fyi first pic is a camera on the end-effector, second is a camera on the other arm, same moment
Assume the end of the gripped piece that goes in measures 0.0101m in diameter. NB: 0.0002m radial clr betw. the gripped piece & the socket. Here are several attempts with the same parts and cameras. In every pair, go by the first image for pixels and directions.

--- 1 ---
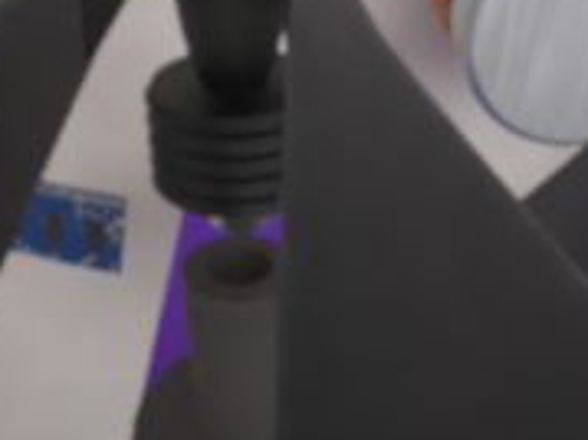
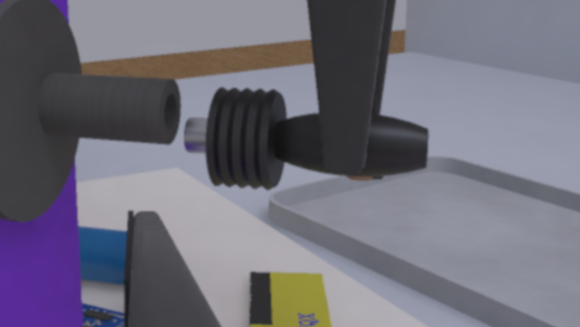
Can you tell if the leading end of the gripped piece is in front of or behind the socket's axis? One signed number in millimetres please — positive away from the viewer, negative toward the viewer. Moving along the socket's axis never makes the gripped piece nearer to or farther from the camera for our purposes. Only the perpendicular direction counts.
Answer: 6

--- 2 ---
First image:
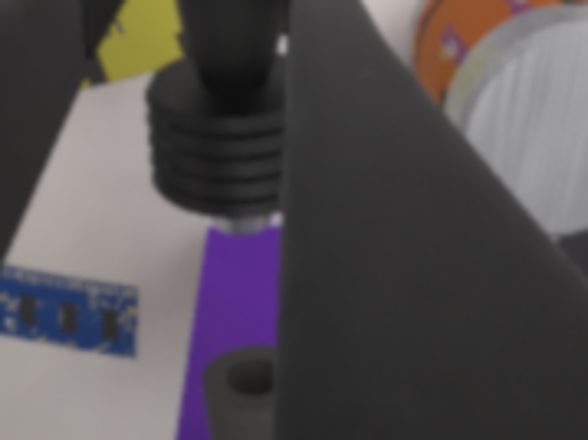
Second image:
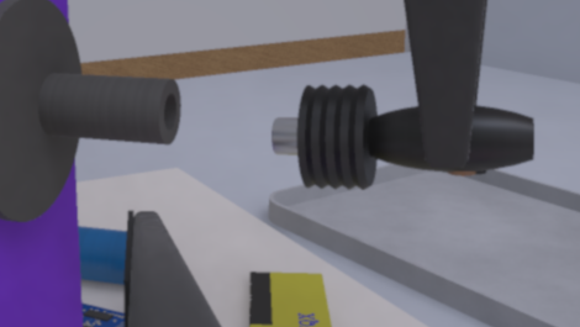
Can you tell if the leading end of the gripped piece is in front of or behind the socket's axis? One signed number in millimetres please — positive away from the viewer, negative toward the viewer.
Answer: 5
